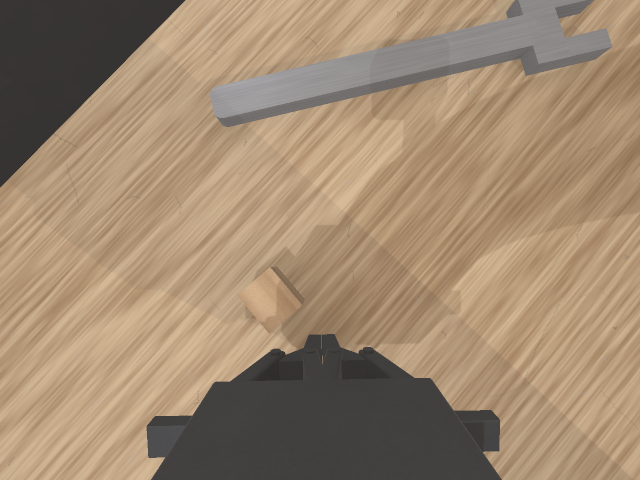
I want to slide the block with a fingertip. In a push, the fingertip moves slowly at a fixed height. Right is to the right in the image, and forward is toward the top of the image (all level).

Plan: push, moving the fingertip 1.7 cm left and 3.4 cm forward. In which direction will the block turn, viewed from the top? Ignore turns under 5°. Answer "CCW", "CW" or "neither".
CCW

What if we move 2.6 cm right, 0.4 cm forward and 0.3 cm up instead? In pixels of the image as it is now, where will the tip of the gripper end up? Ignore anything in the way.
(372, 344)

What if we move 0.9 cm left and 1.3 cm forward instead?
(304, 327)

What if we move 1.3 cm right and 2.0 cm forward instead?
(347, 311)

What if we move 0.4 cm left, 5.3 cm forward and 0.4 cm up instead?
(313, 250)

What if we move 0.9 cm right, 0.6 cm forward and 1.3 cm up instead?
(340, 345)
